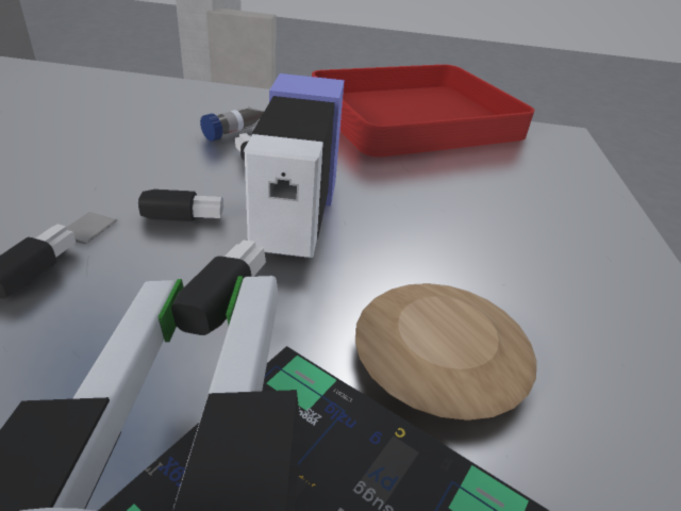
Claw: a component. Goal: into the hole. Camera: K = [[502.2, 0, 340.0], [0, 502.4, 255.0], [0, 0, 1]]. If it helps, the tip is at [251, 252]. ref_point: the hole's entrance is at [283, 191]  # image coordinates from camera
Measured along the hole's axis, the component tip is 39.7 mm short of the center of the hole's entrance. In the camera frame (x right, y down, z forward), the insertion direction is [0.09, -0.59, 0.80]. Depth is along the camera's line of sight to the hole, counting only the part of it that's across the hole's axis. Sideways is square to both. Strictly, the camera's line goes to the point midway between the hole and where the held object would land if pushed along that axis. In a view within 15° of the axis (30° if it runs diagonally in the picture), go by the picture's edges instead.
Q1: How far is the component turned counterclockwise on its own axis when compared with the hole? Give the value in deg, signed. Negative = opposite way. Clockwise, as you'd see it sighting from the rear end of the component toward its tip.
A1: 8.2
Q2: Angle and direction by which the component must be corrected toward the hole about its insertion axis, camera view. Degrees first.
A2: 8.2° clockwise
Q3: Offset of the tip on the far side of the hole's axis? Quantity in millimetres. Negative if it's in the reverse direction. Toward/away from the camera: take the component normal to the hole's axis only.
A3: 7
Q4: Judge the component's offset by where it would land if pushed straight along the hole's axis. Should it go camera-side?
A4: Yes.
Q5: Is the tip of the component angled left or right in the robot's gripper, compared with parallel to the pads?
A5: right
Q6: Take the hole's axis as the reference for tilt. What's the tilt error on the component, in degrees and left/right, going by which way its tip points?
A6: 13.8° right
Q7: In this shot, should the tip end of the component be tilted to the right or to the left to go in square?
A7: It should be tilted to the left.
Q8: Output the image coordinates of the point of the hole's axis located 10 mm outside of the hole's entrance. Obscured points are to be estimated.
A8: [279, 202]
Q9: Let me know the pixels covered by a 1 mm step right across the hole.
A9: 2.3
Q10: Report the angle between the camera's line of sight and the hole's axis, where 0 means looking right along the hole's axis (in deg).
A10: 31.1°
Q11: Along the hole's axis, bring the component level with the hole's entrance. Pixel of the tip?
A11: [271, 201]
